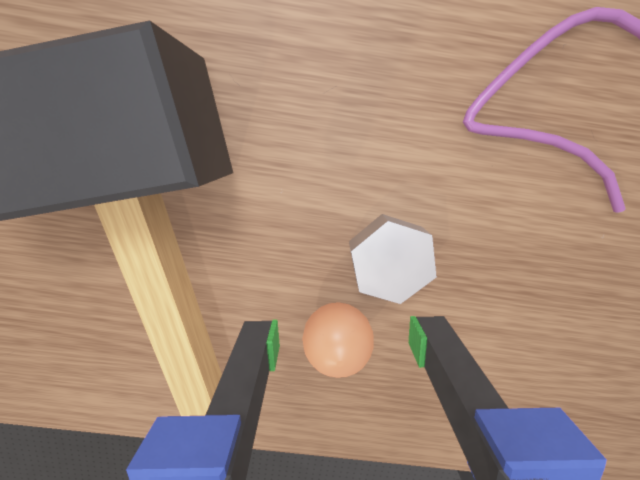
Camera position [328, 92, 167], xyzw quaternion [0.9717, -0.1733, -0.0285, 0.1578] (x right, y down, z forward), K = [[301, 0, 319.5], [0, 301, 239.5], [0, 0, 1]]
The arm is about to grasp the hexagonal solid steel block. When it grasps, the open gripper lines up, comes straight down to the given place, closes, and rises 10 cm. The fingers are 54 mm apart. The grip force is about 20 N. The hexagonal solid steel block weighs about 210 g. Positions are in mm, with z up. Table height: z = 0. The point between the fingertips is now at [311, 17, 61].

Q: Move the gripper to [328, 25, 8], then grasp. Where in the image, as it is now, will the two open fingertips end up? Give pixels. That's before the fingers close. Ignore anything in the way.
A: [313, 257] and [408, 254]

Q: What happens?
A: A finger hits the hexagonal solid steel block on the way in.

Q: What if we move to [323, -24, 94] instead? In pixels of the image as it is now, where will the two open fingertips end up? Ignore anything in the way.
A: [345, 475] and [501, 472]

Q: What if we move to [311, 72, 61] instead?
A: [220, 212] and [369, 207]

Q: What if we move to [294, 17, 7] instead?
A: [265, 285] and [356, 283]

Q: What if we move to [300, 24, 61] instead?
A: [248, 327] and [379, 324]
